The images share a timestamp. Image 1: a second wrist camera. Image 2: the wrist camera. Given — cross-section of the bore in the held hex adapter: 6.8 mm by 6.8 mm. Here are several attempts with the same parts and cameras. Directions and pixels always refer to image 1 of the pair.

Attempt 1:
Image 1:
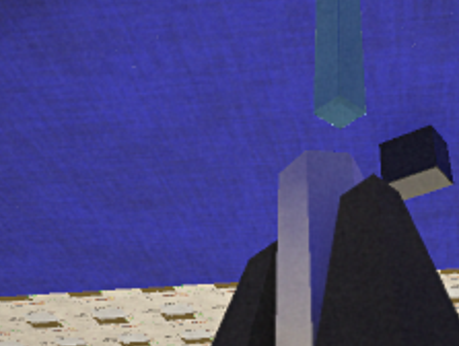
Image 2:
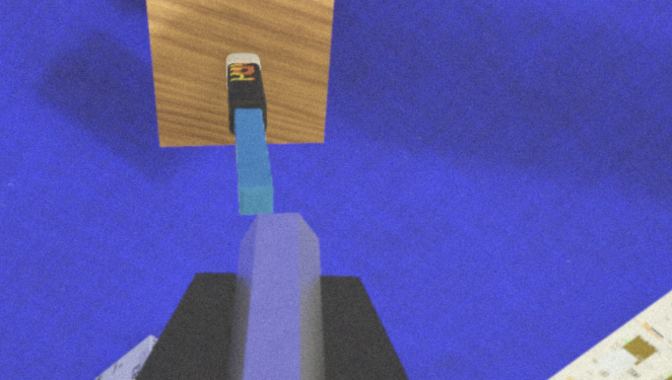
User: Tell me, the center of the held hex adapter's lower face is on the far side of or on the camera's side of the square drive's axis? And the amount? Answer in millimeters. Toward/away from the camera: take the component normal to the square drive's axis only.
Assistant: far side, 2 mm
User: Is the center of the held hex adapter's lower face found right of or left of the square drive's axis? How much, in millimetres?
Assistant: left, 3 mm
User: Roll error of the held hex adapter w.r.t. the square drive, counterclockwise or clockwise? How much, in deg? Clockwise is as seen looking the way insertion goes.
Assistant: counterclockwise, 4°
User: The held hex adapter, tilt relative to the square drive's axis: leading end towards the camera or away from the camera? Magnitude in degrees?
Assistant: away, 7°
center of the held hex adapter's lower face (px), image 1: [322, 175]

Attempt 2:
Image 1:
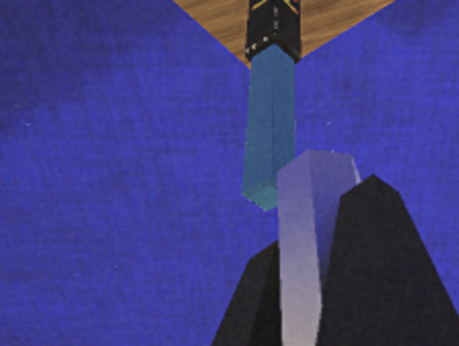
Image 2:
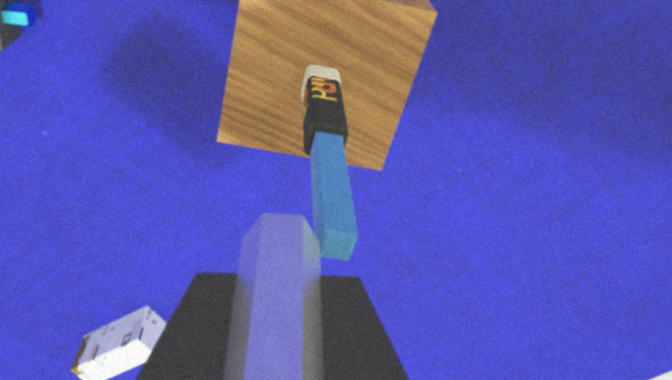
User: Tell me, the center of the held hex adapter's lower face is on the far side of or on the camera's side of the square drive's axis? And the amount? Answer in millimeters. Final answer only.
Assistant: camera's side, 6 mm
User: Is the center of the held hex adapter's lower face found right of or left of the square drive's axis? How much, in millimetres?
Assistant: right, 8 mm
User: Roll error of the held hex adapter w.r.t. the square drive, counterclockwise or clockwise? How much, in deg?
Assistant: counterclockwise, 8°
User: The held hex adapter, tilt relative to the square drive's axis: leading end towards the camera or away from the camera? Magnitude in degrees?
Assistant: towards, 1°
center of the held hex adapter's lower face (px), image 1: [319, 175]

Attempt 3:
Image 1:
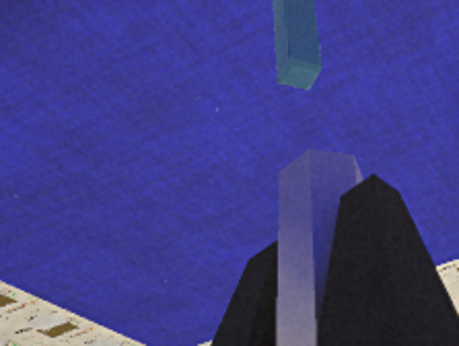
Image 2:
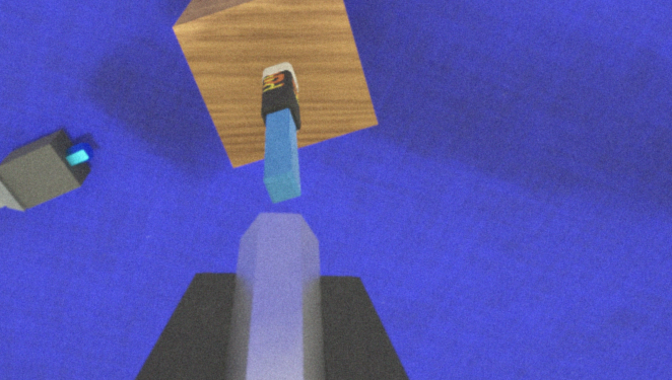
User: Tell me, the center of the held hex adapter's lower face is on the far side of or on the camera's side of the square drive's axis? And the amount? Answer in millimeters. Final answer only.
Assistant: far side, 1 mm
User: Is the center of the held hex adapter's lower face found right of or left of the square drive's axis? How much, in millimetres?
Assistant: right, 2 mm
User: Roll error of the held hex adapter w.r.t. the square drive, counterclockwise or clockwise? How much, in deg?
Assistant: clockwise, 20°
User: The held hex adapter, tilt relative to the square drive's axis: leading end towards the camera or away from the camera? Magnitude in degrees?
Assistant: away, 5°
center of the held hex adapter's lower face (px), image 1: [322, 175]

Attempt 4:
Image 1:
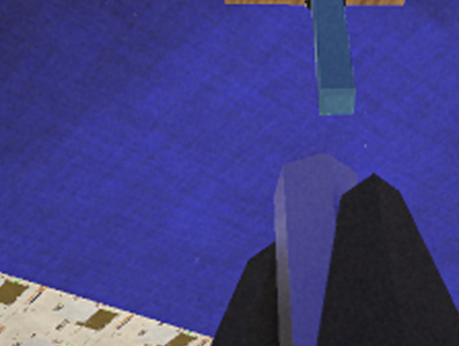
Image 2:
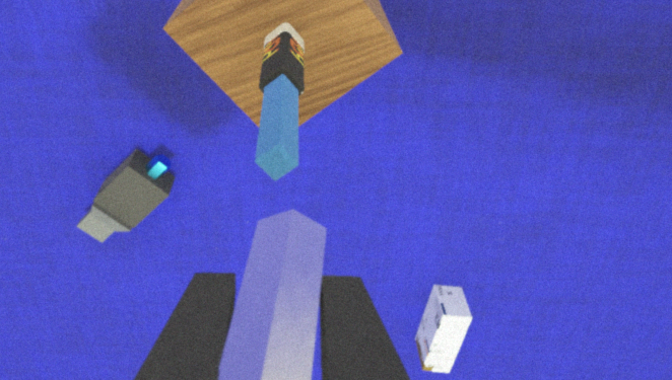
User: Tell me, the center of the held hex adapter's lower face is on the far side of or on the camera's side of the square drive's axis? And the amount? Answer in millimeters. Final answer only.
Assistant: 0 mm
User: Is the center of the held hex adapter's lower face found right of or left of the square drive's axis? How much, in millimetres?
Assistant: left, 5 mm
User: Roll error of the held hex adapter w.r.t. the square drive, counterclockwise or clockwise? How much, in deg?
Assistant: clockwise, 12°
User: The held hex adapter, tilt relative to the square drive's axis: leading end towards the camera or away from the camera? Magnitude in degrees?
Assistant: away, 6°
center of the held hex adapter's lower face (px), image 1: [315, 183]
